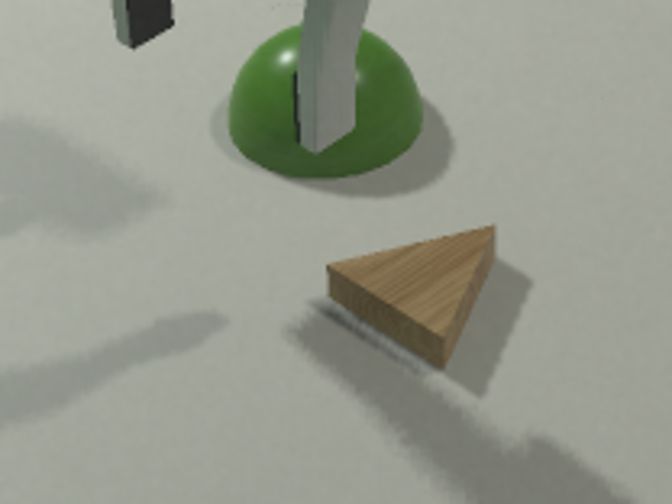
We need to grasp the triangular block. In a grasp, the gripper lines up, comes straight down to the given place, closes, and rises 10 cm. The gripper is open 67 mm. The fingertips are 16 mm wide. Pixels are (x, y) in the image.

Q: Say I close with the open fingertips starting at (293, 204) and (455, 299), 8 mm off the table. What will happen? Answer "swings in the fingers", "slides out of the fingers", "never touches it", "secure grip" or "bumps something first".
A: bumps something first
